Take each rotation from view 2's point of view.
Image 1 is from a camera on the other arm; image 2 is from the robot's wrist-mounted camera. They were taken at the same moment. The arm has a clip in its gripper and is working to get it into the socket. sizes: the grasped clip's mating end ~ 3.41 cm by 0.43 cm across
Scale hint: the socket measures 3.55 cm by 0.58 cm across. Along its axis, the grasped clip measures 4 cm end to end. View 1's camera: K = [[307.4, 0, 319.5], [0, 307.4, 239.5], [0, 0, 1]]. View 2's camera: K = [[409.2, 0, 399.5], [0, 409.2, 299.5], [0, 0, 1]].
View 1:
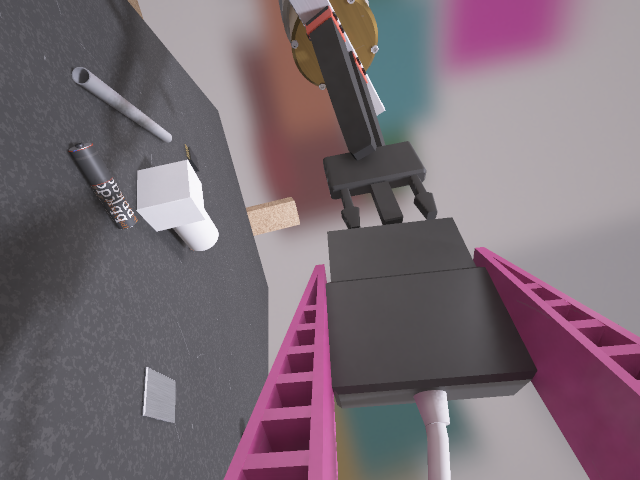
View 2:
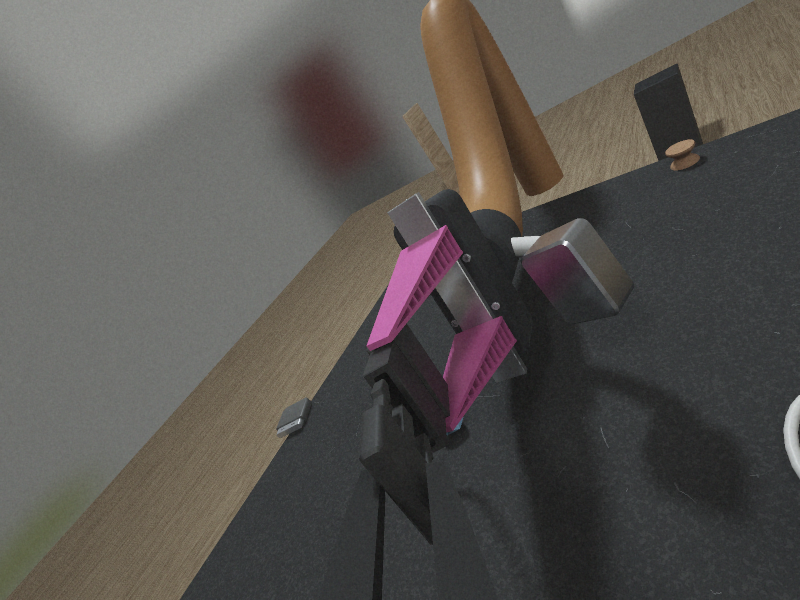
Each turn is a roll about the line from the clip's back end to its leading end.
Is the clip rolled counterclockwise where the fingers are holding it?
yes
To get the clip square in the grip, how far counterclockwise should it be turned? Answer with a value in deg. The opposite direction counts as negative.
-26
